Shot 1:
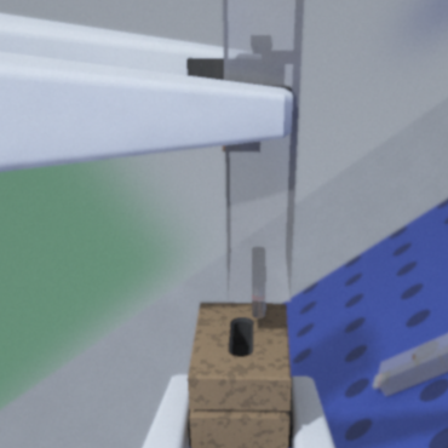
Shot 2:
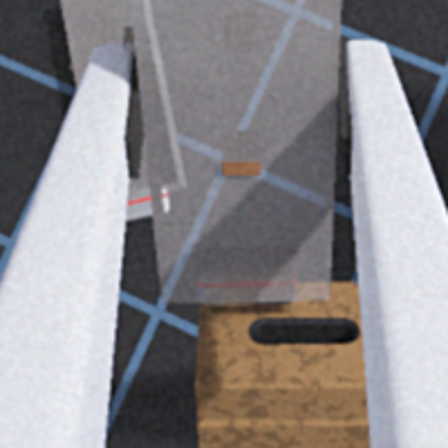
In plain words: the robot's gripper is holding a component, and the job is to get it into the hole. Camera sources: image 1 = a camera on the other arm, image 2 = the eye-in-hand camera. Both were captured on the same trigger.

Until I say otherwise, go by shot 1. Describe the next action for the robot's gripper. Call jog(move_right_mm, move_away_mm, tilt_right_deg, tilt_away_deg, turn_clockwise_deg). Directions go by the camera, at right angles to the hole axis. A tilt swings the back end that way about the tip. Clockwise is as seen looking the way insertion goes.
jog(-3.1, -7.4, 0, 0, 1)
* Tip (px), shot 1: (258, 303)
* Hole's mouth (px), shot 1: (241, 336)
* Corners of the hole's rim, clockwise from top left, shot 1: (233, 318), (250, 318), (249, 355), (231, 354)
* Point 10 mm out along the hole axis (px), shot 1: (241, 286)
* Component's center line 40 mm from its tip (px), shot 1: (261, 67)
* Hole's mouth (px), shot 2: (304, 331)
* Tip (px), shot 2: (246, 298)
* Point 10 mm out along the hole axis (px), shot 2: (304, 280)
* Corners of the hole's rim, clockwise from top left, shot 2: (253, 321), (354, 321), (355, 340), (253, 341)
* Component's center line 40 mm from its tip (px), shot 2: (239, 56)
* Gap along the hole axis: 3.0 mm
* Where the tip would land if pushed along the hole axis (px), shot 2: (247, 313)
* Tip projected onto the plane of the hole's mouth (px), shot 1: (258, 317)
